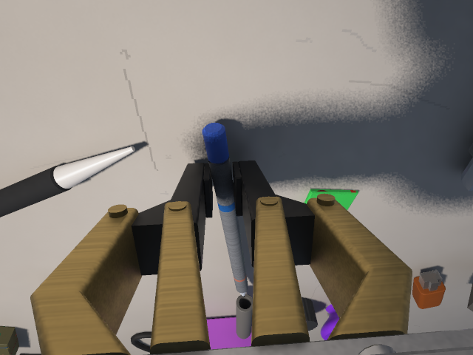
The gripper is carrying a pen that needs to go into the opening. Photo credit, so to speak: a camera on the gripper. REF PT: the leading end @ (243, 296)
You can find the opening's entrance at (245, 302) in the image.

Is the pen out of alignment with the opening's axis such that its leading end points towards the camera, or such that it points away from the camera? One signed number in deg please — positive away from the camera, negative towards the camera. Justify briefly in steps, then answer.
Leading end at (243, 296)
50 mm back along its center line: (237, 259)
If it were straight, that would be at (245, 260)
The difference has a component of 0.8 px away from the camera
At about 1.62 px/mm, that's 0.8 / 1.62 = 0.5 mm
Its back end leans asin(0.5 / 50) = 1° that way, so its leading end points towards the camera
Final answer: -1

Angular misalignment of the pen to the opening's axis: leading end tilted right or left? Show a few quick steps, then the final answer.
Leading end at (243, 296)
50 mm back along its center line: (237, 259)
If it were straight, that would be at (245, 260)
The difference has a component of 8.4 px left
At about 1.78 px/mm, that's 8.4 / 1.78 = 4.7 mm
Its back end leans asin(4.7 / 50) = 5° that way, so its leading end points right
Final answer: Right

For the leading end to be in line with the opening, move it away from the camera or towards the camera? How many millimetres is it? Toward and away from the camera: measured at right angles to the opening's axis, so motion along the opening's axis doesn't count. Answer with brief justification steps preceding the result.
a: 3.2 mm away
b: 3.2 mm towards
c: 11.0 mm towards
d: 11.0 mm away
Leading end at (243, 296), opening at (245, 302)
Gap along the axis ≈ 2.2 mm
Pushed straight in, it lands at (243, 297)
Its miss has a component of 4.7 px away from the camera
Scale that way ≈ 1.46 px/mm
Offset = 4.7 / 1.46 = 3.2 mm
Final answer: b

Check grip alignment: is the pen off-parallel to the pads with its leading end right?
Yes

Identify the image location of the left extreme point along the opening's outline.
(238, 302)

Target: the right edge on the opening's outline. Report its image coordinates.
(251, 303)

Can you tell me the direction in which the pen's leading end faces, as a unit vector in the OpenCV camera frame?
[0.09, 0.70, 0.71]

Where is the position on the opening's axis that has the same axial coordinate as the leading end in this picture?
(245, 301)
